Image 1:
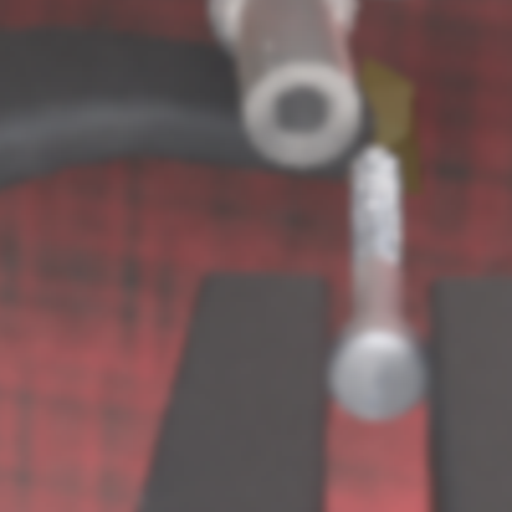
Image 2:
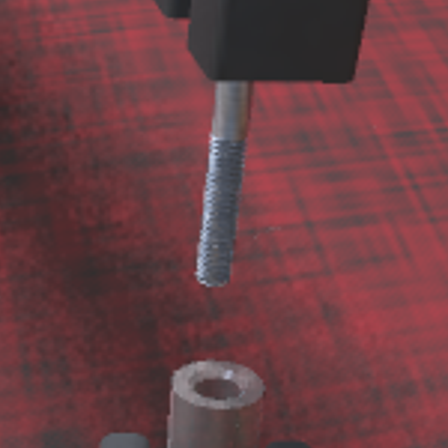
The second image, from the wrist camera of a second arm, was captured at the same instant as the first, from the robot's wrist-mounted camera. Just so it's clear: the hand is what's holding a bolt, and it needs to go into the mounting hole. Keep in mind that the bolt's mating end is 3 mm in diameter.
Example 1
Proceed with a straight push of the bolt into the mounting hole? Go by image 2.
No. Swing the bolt's rear end 6° away from the viewer, pivoting on its leading end. Shift the bolt 1 mm to the right and 4 mm toward the viewer. Then push it straight in.
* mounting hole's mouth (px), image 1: (302, 114)
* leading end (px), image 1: (375, 168)
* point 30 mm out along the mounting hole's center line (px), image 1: (345, 353)
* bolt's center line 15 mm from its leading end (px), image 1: (377, 288)
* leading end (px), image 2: (212, 278)
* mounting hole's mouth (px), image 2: (218, 383)
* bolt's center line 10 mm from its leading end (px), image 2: (225, 172)
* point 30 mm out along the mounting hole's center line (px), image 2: (246, 33)
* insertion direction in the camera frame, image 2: [-0.05, 0.88, 0.48]
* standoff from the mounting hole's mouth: 8 mm
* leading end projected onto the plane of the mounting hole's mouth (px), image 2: (206, 359)
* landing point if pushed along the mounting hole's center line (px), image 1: (362, 114)
